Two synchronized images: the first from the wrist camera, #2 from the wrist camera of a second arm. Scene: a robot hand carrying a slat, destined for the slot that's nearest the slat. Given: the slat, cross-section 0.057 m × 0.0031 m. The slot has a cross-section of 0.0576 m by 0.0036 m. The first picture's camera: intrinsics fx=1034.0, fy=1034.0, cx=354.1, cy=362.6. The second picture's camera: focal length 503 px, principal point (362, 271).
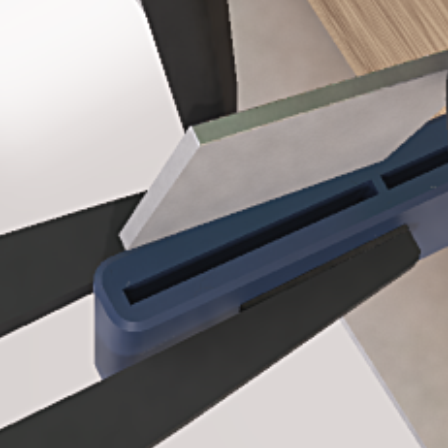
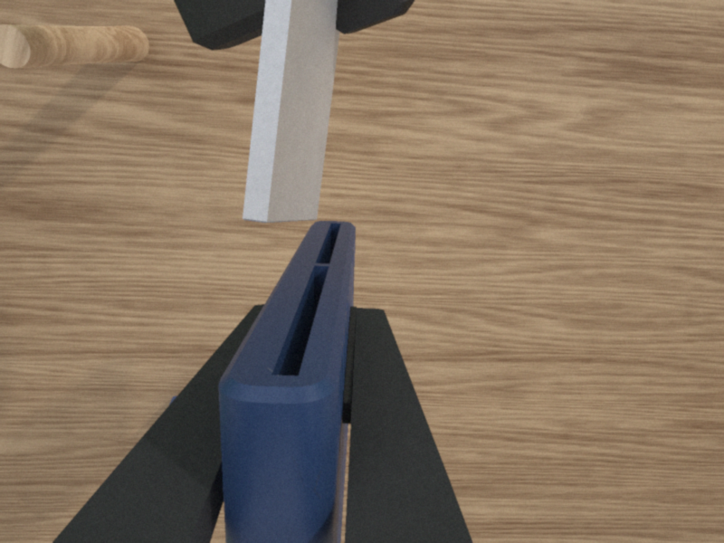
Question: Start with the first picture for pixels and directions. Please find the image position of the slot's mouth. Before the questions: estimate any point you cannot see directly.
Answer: (256, 239)

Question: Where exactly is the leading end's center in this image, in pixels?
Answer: (259, 195)

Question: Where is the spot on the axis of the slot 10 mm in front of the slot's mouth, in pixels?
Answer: (263, 221)

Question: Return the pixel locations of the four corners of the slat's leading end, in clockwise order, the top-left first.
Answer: (118, 235), (376, 146), (383, 160), (126, 251)

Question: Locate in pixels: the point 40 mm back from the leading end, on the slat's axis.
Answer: (345, 103)

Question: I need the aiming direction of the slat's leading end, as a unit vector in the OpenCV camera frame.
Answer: [-0.41, 0.21, 0.89]

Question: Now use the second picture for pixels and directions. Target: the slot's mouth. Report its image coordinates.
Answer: (308, 304)

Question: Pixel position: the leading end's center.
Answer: (291, 220)

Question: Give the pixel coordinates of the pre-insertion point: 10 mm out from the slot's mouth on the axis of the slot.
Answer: (309, 253)

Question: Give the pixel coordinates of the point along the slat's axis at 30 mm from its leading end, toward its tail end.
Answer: (311, 48)

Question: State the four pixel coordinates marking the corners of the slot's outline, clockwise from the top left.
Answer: (314, 265), (329, 266), (298, 375), (271, 374)

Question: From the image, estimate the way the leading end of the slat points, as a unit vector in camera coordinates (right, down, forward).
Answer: [-0.13, 0.99, 0.11]

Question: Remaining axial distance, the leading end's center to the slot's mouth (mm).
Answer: 16 mm

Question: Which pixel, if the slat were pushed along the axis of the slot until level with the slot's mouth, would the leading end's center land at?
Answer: (291, 304)

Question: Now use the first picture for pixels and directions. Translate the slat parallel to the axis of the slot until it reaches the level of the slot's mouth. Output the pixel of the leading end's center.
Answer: (247, 226)

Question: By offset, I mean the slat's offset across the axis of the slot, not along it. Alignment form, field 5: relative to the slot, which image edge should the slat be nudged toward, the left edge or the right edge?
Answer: Right edge

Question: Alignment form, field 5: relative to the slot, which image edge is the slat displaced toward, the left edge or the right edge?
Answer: Left edge

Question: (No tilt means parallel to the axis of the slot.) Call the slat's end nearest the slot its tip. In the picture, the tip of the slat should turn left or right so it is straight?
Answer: right

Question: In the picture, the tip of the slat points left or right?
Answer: left

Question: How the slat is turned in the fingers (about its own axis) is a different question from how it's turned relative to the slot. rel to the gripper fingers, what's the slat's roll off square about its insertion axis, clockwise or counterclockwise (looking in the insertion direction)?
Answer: counterclockwise

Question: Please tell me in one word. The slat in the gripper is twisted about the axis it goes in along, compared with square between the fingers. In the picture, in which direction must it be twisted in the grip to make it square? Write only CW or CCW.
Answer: CW

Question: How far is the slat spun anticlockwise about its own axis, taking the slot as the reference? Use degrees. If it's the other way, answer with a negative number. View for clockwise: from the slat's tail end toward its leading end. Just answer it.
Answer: -1

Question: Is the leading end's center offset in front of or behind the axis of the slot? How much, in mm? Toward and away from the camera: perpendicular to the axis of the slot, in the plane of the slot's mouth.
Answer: behind, 2 mm

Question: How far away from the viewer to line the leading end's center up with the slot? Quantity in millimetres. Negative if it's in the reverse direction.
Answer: -2
